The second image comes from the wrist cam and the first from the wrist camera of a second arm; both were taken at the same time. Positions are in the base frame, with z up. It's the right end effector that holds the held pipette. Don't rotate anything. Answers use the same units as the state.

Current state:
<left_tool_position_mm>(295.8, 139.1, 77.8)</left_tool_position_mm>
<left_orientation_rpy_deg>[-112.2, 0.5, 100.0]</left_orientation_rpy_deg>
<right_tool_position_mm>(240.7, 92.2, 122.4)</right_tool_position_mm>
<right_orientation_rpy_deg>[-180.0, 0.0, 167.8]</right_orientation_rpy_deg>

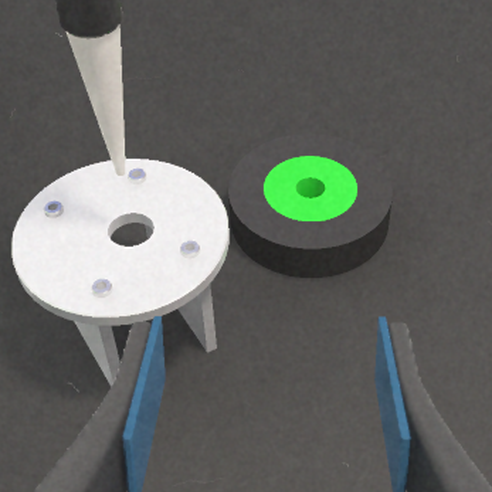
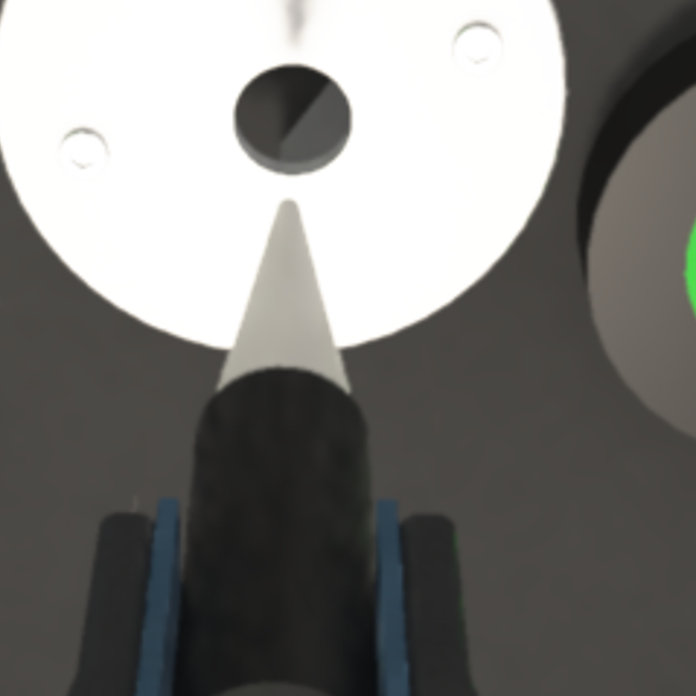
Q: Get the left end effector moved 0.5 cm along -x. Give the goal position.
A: (290.8, 139.1, 77.8)

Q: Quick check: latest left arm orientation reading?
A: [-112.2, 0.5, 100.0]
